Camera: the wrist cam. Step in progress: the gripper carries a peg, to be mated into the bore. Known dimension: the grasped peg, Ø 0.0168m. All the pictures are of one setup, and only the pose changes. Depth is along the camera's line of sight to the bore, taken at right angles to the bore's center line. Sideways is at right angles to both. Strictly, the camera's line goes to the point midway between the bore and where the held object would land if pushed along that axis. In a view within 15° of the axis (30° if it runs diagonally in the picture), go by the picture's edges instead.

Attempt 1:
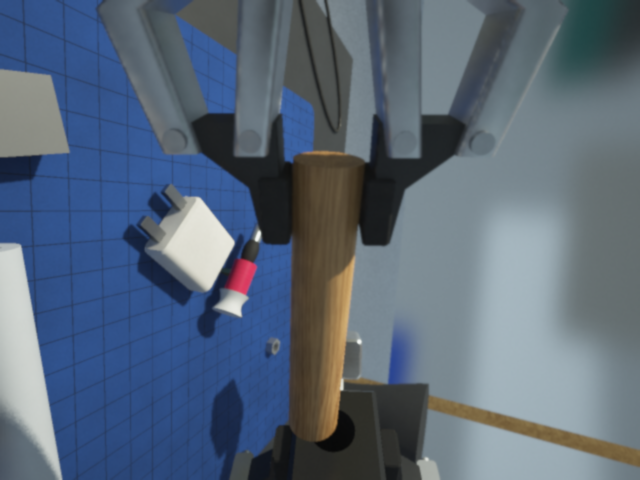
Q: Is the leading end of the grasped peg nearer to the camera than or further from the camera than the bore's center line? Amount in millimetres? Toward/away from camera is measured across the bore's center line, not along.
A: 4.9 mm nearer

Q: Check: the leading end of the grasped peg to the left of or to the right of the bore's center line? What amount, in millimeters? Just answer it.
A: 7.2 mm left

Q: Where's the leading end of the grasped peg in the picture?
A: (312, 418)

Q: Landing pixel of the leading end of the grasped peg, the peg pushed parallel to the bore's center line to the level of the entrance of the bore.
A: (313, 441)

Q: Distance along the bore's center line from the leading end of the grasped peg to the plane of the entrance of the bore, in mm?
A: 13.6 mm

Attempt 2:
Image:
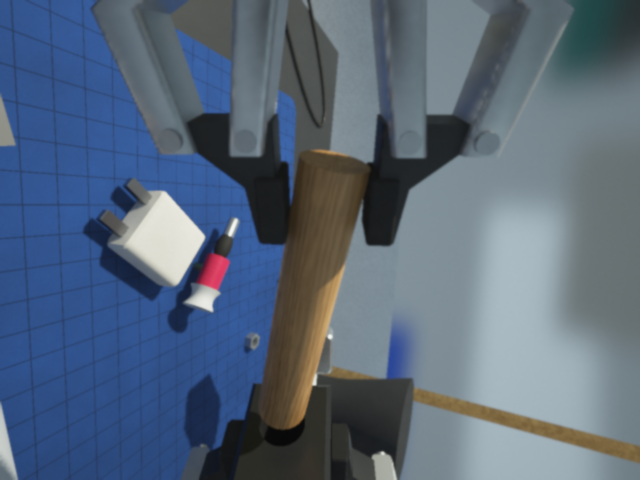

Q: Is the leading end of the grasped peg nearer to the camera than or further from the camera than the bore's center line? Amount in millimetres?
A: 1.6 mm nearer

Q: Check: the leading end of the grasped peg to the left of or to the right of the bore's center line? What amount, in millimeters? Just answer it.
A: 0.4 mm right

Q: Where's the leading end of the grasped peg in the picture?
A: (282, 406)

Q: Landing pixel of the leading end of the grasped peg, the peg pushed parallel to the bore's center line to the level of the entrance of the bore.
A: (283, 427)

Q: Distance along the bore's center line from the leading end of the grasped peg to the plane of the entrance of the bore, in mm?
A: 12.5 mm

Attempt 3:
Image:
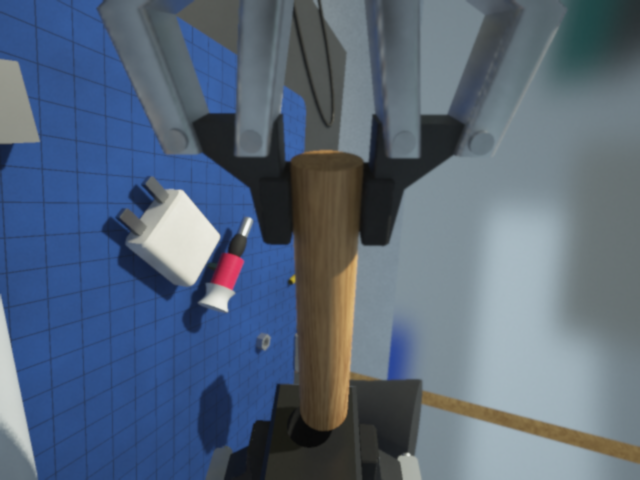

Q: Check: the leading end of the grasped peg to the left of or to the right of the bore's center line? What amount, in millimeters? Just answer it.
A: 5.0 mm right

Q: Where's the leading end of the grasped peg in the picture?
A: (323, 407)

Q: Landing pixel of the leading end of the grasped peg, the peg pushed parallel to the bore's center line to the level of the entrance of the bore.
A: (323, 424)

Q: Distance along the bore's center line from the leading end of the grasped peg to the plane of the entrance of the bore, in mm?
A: 9.6 mm

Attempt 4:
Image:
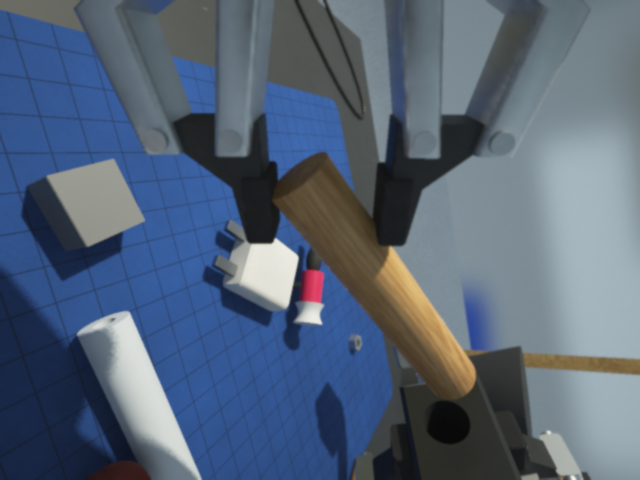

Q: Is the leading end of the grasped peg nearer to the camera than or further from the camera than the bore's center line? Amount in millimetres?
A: 1.9 mm further

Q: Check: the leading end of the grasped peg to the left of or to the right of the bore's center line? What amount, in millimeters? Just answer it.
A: 4.0 mm right

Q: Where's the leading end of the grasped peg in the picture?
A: (450, 375)

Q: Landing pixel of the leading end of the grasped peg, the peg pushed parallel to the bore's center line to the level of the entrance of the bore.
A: (456, 416)

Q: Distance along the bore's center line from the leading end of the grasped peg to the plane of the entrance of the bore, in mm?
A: 24.6 mm

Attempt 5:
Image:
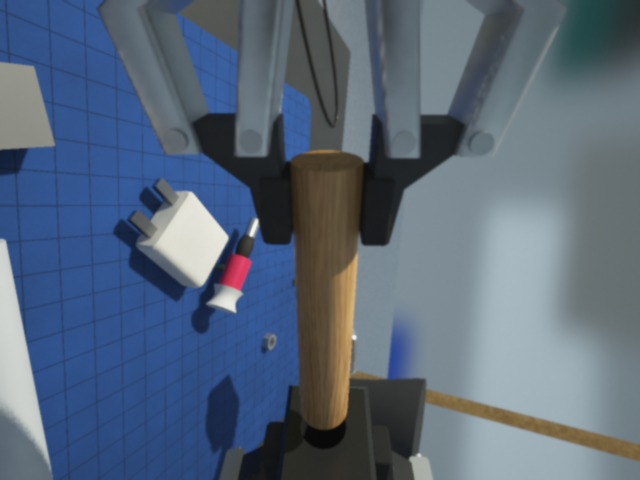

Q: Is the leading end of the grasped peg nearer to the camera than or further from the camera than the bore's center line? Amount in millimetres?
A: 0.0 mm

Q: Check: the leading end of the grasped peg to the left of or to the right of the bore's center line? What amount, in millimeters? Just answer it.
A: 0.0 mm

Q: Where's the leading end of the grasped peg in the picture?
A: (323, 406)

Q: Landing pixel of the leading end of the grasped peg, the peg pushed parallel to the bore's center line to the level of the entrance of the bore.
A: (323, 425)

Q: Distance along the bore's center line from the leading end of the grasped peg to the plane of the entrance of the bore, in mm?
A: 11.4 mm

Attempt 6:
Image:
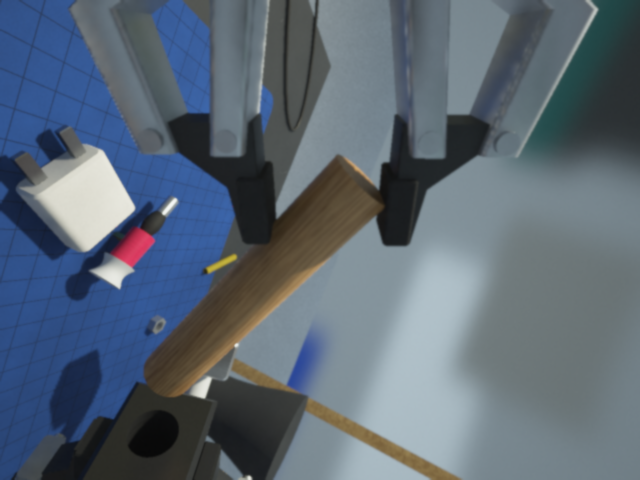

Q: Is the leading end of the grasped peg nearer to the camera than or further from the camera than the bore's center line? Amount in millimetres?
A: 4.2 mm further

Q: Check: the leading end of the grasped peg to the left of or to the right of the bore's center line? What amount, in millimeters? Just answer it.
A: 1.2 mm right

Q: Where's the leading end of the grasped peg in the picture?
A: (169, 372)

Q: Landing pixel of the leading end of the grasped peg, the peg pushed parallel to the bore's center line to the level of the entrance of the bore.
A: (159, 421)

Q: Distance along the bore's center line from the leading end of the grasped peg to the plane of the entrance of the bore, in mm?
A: 28.2 mm

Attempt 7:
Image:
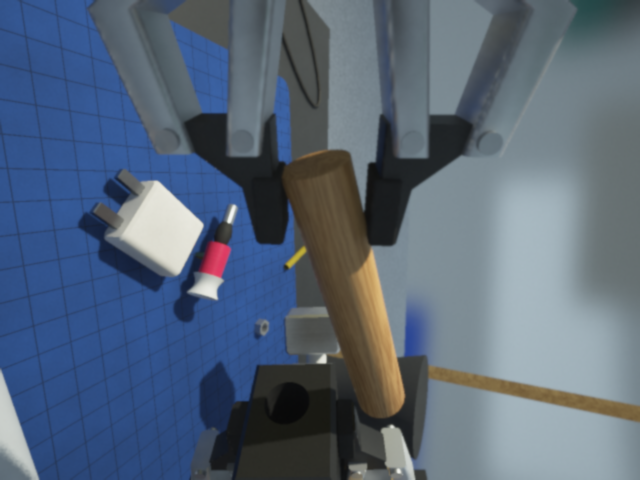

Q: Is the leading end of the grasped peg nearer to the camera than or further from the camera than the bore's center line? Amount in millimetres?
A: 2.9 mm nearer

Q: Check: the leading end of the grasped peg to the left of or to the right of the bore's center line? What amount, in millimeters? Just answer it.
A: 34.6 mm right

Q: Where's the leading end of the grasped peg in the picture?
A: (380, 395)

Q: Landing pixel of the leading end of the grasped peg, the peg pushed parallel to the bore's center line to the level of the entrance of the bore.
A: (380, 401)

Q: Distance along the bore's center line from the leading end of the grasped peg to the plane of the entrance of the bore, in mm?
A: 3.5 mm

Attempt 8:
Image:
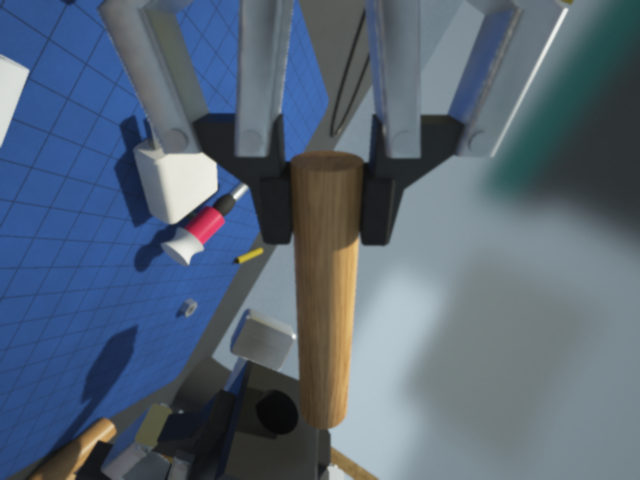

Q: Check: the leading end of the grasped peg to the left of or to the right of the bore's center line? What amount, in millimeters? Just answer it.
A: 11.6 mm right

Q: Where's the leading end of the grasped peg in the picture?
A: (323, 406)

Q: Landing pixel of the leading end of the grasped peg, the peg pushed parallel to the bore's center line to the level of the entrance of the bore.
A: (309, 423)

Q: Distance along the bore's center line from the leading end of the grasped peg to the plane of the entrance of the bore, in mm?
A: 10.7 mm
